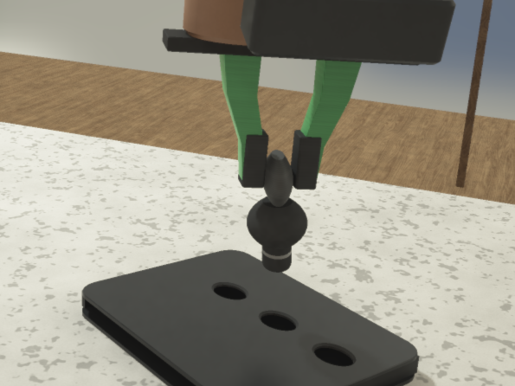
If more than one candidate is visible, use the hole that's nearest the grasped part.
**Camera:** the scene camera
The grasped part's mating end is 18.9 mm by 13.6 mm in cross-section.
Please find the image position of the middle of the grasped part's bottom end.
(276, 263)
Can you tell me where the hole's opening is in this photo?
(278, 320)
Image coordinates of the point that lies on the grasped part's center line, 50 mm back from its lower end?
(277, 161)
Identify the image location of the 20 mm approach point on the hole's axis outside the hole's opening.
(281, 281)
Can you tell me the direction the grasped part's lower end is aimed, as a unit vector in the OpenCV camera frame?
[0.01, 0.93, 0.36]
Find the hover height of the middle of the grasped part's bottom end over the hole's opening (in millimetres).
29.8 mm
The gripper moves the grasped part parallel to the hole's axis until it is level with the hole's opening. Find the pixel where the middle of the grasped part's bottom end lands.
(271, 321)
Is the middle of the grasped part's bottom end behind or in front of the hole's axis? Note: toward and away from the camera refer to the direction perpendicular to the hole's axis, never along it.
In front
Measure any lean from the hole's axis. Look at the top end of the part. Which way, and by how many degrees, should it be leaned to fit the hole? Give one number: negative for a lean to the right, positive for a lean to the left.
-4°
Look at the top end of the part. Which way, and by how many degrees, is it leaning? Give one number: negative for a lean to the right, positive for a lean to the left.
+4°
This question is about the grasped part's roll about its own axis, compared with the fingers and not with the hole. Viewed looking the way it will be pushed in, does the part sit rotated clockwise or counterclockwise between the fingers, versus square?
clockwise
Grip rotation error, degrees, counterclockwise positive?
-6°
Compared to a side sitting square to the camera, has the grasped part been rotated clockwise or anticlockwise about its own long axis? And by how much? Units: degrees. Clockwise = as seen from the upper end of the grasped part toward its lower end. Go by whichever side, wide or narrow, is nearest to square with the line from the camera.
Anticlockwise, 6°
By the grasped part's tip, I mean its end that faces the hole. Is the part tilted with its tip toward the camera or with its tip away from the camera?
It's tilted 4° with its tip away from the camera.
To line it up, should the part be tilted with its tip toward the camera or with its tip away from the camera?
Tilt it 4° with its tip toward the camera.
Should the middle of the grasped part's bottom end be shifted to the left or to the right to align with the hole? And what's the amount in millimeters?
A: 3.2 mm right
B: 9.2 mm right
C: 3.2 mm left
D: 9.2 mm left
A
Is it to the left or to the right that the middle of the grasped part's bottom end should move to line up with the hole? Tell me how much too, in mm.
Right, 3.2 mm
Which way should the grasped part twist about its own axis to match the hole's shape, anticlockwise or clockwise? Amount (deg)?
Anticlockwise, 35°
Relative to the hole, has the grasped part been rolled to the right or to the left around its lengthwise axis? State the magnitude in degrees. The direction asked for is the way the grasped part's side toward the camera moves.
Left, 35°
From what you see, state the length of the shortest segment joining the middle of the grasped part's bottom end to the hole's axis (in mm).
3.6 mm
